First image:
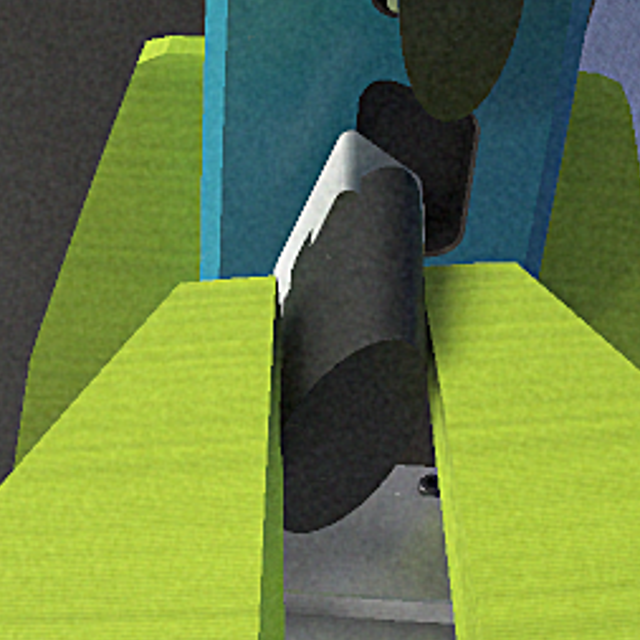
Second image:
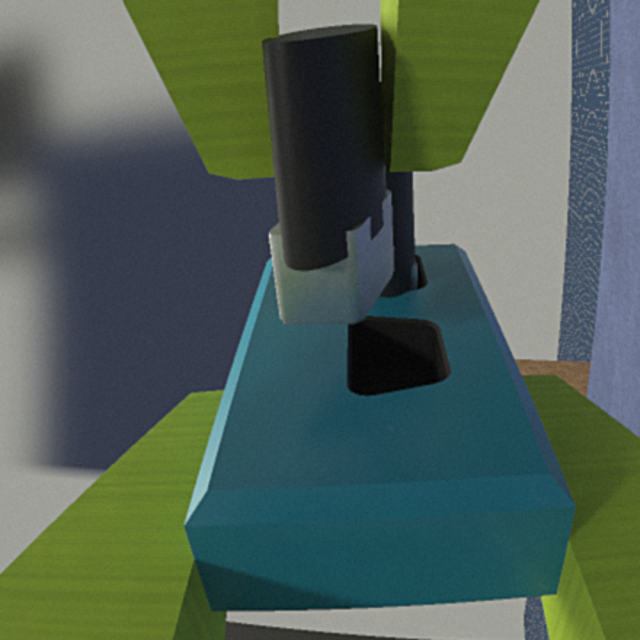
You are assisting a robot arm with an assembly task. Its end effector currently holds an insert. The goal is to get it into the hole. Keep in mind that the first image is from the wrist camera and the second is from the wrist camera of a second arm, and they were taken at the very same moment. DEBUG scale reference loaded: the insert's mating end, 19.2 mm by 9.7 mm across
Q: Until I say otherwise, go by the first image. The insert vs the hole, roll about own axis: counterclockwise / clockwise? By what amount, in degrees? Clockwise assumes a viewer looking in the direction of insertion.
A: 19° clockwise
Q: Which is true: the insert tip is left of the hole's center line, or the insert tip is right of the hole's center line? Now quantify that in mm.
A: 6.4 mm left
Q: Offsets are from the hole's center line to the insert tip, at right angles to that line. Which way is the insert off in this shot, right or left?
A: It's off to the left.
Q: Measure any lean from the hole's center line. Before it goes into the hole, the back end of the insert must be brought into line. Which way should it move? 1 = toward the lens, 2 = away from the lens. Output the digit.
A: 1
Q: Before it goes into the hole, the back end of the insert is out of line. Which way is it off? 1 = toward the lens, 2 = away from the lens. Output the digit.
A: 2
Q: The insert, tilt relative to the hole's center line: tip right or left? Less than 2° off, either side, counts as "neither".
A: neither
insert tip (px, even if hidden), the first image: [351, 216]
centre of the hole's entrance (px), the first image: [412, 179]
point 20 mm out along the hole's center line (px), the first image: [419, 278]
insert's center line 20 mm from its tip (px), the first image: [346, 343]
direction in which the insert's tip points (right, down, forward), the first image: [0.03, -0.66, 0.75]
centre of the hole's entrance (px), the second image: [396, 349]
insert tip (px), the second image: [343, 293]
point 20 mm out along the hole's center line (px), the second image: [391, 203]
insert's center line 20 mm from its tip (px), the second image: [332, 138]
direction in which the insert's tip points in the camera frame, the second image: [0.05, 0.79, 0.61]
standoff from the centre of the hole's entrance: 8.7 mm
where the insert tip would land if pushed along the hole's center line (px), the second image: [347, 353]
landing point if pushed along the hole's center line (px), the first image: [352, 177]
